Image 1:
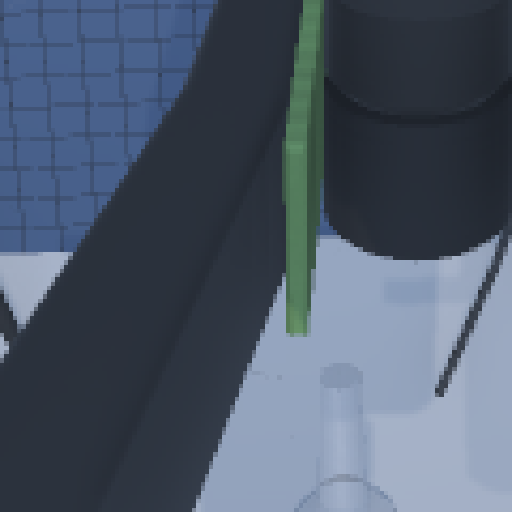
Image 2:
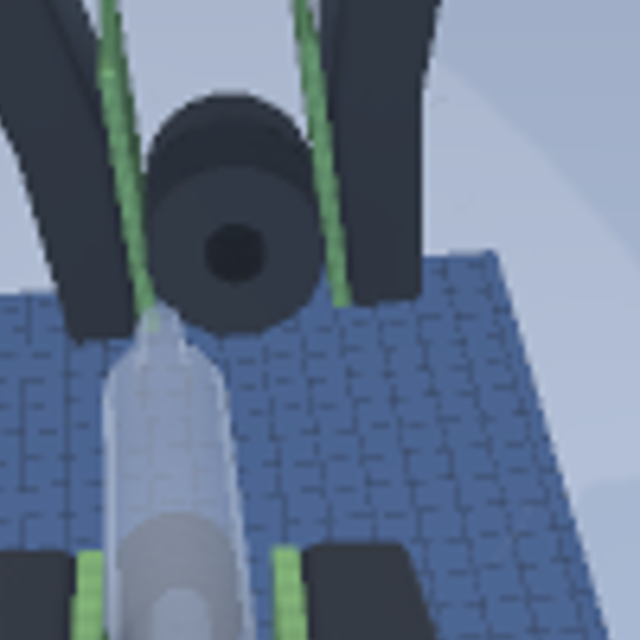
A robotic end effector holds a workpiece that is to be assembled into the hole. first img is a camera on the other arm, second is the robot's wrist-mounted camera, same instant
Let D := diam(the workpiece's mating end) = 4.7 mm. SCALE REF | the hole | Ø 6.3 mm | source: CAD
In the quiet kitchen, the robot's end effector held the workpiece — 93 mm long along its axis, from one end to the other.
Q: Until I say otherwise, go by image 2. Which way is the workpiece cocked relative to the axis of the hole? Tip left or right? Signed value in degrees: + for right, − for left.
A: -2

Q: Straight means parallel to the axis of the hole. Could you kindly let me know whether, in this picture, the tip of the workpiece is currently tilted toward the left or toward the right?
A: The tip is tilted toward the left.

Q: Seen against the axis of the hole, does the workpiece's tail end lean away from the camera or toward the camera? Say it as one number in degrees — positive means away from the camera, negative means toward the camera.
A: 0

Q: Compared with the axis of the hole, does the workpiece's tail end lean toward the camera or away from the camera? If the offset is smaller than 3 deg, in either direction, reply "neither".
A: neither

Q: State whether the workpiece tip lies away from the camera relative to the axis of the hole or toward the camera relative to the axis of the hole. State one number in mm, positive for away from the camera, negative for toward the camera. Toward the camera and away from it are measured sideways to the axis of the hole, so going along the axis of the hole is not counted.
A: 0

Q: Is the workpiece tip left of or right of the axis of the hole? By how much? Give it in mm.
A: Left, 7 mm

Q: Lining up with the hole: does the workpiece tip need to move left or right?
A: Right

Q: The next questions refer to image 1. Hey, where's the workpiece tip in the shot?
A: (339, 375)

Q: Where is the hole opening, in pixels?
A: (417, 207)

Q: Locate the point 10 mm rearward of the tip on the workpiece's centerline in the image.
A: (342, 474)

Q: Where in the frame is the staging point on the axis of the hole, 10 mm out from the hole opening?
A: (416, 307)

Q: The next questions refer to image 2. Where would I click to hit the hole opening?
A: (235, 253)

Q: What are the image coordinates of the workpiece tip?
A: (159, 323)

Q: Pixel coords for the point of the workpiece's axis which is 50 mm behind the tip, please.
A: (180, 626)

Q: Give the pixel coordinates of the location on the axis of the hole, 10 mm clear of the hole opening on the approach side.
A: (238, 295)

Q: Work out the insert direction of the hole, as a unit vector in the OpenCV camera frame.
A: [-0.03, -0.25, 0.97]

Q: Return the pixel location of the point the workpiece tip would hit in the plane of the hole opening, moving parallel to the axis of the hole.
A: (160, 253)

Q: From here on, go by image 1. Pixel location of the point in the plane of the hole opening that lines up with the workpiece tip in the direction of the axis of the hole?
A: (340, 213)

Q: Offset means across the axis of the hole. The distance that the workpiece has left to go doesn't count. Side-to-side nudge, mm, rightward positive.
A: 7 mm
